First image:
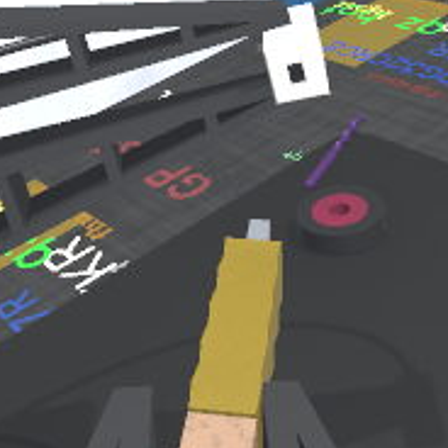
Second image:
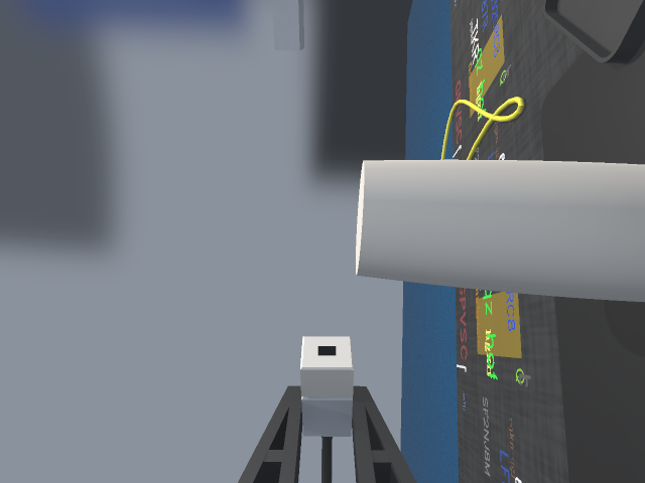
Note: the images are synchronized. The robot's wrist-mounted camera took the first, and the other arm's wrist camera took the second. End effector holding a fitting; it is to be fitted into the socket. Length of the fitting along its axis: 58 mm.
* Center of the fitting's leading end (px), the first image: [260, 230]
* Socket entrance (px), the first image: [296, 73]
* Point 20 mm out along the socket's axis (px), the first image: [300, 116]
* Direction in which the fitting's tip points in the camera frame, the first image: [0.18, -0.33, 0.93]
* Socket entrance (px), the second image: [327, 351]
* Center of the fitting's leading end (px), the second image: [289, 49]
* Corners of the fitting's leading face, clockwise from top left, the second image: [274, 50], [280, 47], [304, 48], [299, 50]
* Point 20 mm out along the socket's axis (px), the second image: [326, 279]
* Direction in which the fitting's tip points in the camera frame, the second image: [0.00, 0.83, 0.55]
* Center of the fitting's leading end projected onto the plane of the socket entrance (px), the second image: [303, 369]
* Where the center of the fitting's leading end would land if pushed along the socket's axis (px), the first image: [262, 54]

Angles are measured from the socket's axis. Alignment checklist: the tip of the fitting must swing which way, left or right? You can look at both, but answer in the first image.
left

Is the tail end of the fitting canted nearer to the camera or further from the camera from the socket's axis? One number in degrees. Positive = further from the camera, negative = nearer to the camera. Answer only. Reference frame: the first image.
2

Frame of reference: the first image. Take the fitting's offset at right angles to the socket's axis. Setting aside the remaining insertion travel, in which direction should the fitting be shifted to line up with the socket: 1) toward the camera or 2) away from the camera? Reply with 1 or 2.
2

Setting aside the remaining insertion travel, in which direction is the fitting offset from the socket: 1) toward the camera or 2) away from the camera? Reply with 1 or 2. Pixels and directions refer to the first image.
1

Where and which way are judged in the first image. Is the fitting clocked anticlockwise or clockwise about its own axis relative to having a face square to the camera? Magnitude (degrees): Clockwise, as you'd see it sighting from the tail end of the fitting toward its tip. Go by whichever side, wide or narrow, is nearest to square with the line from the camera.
Can't tell exactly from this view: probably between 2° anticlockwise and 35° anticlockwise. I'd look again from closer, or from another side.

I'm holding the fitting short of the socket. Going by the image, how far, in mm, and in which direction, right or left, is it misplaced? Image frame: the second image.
6 mm, left

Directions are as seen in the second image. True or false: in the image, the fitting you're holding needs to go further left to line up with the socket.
False
